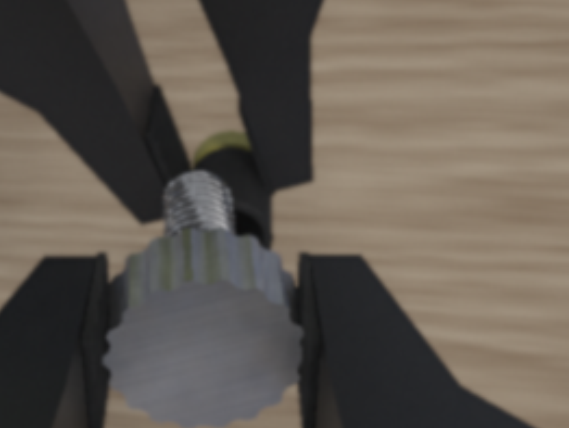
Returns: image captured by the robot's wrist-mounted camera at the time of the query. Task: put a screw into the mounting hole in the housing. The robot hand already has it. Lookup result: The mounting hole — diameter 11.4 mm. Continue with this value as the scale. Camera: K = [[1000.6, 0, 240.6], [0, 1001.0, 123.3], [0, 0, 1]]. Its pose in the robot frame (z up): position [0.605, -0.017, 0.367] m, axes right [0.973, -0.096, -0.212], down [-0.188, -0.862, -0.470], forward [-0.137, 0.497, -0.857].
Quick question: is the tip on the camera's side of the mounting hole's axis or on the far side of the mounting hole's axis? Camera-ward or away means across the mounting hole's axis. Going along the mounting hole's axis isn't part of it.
camera's side

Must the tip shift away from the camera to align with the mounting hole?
yes

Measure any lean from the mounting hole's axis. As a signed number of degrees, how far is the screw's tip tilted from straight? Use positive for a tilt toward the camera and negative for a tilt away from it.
+3°

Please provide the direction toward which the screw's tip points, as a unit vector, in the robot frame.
[-0.09, 0.88, -0.47]

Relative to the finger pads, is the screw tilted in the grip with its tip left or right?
left

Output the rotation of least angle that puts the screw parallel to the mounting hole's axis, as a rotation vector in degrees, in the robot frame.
[-5, -2, -3]

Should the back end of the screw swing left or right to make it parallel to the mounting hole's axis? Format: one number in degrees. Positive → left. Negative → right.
5

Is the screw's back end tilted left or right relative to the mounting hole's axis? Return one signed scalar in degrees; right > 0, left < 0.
5
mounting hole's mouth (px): (228, 239)
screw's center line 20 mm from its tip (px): (201, 288)
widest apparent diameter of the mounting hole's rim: 74 px
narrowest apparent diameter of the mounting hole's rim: 61 px
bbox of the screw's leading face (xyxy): [164, 170, 229, 224]
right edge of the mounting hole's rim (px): (265, 242)
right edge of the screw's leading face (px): (229, 198)
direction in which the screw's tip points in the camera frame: [-0.07, -0.52, 0.85]
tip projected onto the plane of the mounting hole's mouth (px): (198, 183)
